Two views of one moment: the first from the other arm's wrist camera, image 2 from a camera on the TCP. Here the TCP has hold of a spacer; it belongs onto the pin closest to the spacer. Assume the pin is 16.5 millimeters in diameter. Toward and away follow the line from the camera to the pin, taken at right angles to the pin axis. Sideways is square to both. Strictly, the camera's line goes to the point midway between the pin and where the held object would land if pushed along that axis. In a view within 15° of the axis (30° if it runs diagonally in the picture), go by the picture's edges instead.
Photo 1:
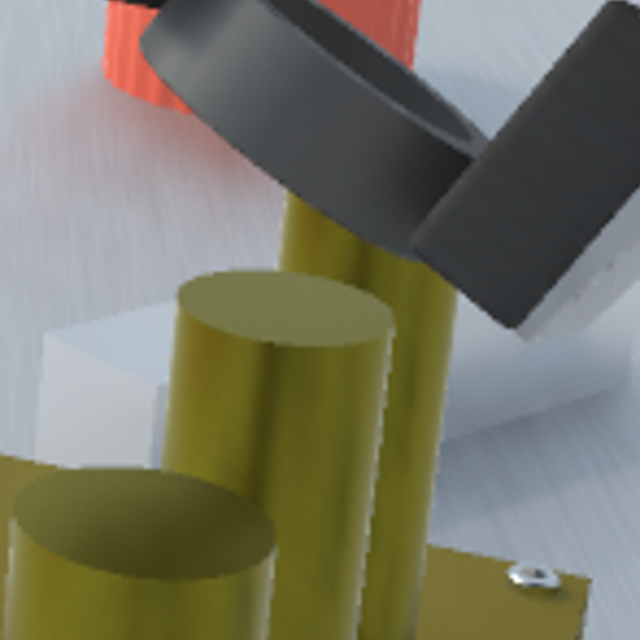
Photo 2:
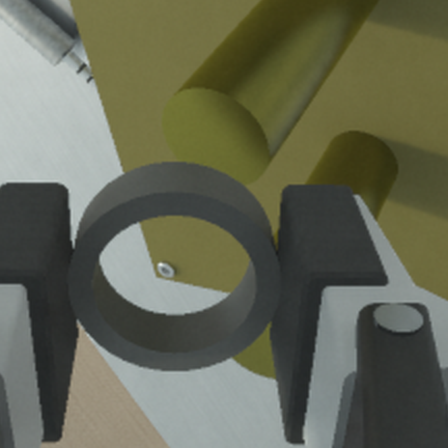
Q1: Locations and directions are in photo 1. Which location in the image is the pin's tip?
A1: [284, 306]
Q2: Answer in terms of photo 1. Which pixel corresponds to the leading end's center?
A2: [281, 148]
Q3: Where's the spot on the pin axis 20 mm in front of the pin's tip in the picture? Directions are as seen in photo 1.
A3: [311, 56]
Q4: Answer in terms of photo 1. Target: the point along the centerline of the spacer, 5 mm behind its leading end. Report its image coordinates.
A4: [325, 94]
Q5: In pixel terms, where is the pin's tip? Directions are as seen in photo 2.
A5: [214, 139]
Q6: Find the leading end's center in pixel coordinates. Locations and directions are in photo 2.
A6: [174, 251]
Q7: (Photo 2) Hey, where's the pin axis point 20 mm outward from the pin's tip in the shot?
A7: [142, 232]
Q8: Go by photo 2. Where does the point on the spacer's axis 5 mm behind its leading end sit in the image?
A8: [174, 271]
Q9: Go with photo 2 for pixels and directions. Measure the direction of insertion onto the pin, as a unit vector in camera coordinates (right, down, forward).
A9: [0.47, -0.66, 0.59]
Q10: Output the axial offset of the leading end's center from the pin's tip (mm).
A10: 14.9
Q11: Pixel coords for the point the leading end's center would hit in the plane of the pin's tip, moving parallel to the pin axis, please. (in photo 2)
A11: [223, 183]
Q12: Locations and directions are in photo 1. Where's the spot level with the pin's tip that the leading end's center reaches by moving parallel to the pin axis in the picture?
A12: [261, 338]
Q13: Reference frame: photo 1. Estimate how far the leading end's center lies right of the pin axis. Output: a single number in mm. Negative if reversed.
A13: -1.4
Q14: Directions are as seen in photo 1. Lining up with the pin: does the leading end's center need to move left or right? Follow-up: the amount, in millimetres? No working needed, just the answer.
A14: 1.4 mm right
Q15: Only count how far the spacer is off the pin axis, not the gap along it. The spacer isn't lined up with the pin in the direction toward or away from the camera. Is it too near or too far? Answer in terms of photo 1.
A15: Too near
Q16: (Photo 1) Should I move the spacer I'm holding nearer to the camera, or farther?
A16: I should move it farther.
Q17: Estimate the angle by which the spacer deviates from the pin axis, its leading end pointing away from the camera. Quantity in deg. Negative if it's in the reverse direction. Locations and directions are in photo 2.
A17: 28
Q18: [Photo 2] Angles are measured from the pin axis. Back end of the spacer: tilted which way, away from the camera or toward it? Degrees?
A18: Toward the camera, 28°
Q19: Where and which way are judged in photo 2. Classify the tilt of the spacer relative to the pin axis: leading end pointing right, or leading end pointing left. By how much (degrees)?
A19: 16 degrees left
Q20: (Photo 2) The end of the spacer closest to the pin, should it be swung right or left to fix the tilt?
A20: It should be swung right.
